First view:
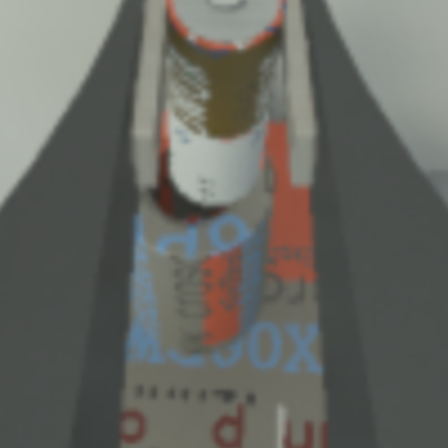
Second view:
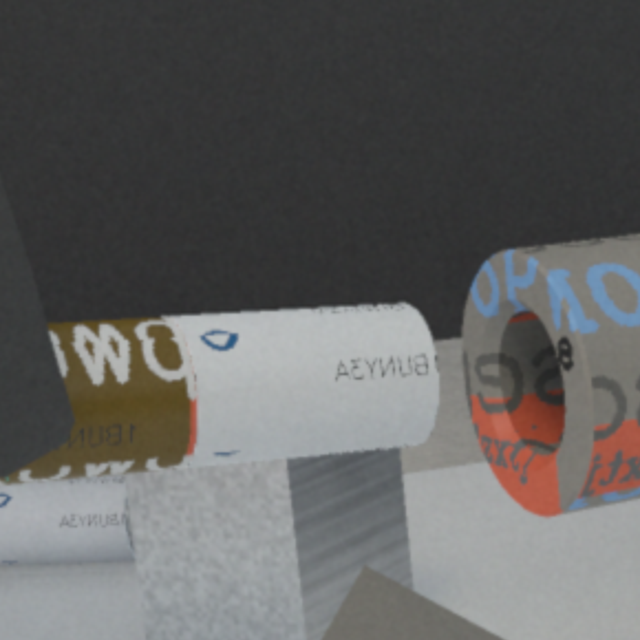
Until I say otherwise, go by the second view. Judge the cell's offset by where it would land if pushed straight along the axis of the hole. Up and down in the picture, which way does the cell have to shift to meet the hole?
Down
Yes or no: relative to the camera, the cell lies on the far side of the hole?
Yes
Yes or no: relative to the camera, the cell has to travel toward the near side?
Yes
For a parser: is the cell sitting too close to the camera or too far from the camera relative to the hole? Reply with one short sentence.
It is too far from the camera.
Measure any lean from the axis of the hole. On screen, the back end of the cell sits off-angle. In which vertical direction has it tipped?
Up
